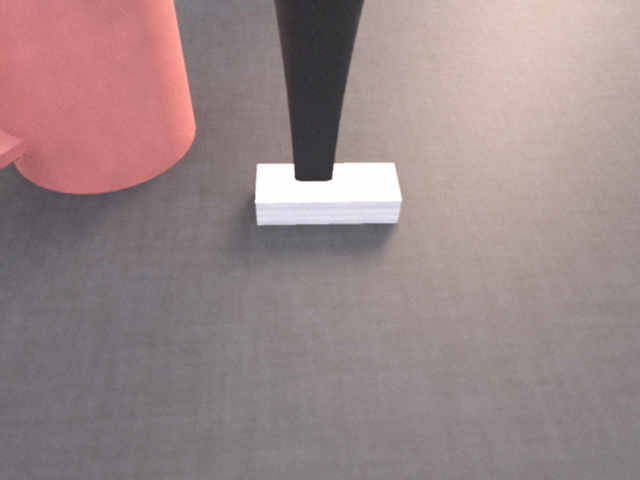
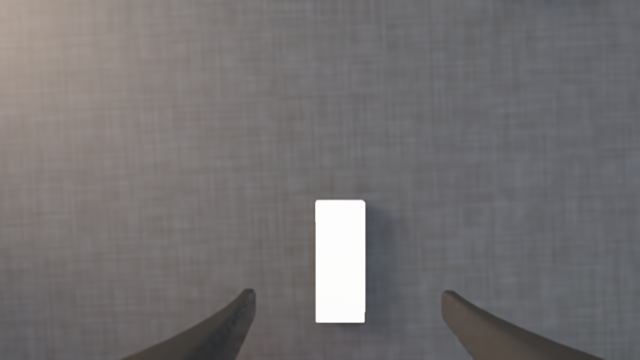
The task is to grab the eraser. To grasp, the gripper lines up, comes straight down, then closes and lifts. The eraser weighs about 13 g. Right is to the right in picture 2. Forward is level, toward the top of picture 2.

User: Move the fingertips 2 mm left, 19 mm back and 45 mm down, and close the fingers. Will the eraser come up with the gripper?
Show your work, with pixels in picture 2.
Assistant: Open fingertips: (267, 310) and (410, 311)
Their height above the table: 4 mm
Way in: clear.
The fingers overlap it by 9 mm from their tips.
Width at the pads: 22 mm
Once gripped, the pads press on it head-on.
Weight: about 13 g
Center of mass: (339, 259), 26 mm horizontally from the middle of where it's gripped
The pads can hold that.
Answer: Yes.
